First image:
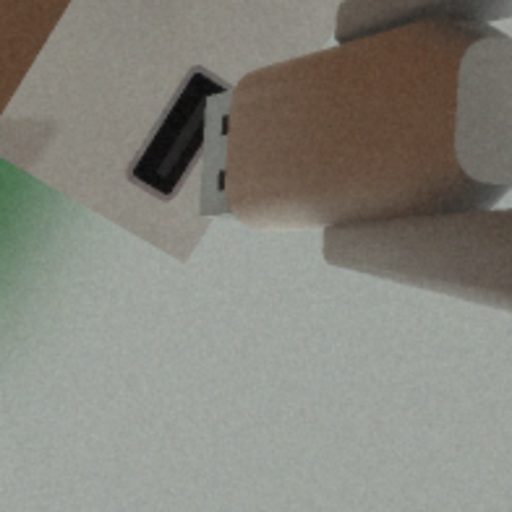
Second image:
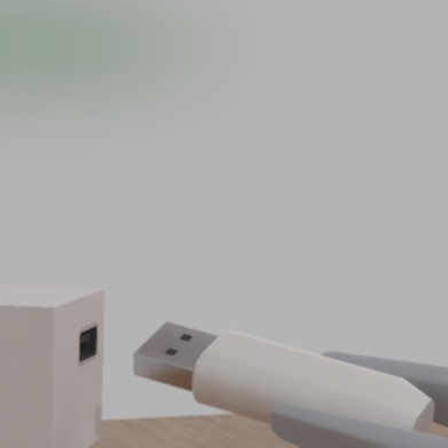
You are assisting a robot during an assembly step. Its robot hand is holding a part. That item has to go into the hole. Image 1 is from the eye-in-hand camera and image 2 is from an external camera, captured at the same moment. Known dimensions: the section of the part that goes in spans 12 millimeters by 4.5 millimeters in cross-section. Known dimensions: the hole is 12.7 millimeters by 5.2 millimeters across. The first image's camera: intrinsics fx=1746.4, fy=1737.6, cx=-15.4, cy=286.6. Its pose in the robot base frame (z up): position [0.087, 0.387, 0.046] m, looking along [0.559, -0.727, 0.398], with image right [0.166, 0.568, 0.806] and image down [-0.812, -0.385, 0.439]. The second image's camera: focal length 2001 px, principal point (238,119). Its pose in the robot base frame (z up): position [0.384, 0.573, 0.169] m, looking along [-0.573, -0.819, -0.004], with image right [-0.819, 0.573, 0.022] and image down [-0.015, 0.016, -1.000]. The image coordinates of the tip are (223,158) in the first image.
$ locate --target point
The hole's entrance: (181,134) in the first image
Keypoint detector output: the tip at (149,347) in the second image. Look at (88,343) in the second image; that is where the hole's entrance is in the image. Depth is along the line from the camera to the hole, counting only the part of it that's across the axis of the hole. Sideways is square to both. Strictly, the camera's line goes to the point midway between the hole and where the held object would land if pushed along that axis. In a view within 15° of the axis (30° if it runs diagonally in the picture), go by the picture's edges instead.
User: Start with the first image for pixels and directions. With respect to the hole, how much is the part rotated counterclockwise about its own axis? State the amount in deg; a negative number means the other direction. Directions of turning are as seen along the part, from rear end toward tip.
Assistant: 24
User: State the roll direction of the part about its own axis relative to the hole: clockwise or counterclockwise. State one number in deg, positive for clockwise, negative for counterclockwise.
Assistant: -24
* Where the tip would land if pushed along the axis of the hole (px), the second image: (88,345)
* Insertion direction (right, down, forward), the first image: [-0.28, -0.31, 0.91]
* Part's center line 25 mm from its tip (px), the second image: (279,384)
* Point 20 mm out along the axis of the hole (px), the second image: (200,348)
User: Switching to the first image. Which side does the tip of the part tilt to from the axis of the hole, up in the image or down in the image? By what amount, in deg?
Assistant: Down, 14°
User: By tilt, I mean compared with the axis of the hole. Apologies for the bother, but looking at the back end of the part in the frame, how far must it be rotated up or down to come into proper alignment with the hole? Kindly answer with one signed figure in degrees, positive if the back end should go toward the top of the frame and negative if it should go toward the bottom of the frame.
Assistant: -14°
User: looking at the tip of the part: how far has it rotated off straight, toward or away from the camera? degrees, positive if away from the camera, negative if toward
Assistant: +11°
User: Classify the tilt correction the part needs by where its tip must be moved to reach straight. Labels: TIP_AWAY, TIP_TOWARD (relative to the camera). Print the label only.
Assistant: TIP_TOWARD
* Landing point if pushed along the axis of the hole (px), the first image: (180,133)
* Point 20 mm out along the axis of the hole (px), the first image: (263,183)
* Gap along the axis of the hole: 11.0 mm
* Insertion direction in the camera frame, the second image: [-0.99, -0.02, 0.16]
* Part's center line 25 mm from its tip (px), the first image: (335,139)
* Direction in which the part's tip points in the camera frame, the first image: [-0.25, -0.01, 0.97]
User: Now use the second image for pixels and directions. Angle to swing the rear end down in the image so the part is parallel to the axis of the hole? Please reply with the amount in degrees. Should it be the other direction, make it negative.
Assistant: -12
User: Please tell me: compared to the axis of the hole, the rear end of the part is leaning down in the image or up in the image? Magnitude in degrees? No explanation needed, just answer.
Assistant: Down, 12°
